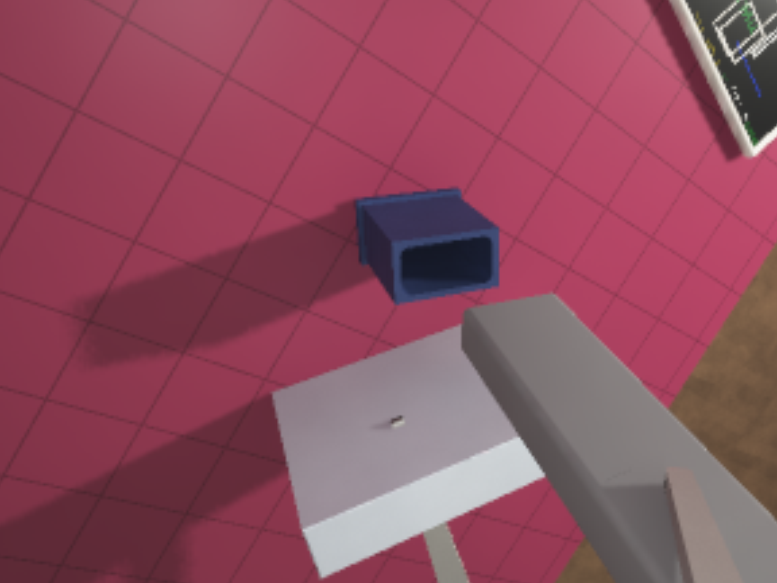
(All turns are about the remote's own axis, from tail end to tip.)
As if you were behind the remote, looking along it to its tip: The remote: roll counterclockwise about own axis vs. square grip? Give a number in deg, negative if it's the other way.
0.0
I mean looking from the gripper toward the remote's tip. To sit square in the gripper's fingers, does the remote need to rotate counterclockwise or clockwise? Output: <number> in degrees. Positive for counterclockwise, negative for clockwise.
0.0
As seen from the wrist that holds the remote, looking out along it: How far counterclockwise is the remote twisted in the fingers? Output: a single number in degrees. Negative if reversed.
0.0
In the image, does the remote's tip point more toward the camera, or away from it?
away
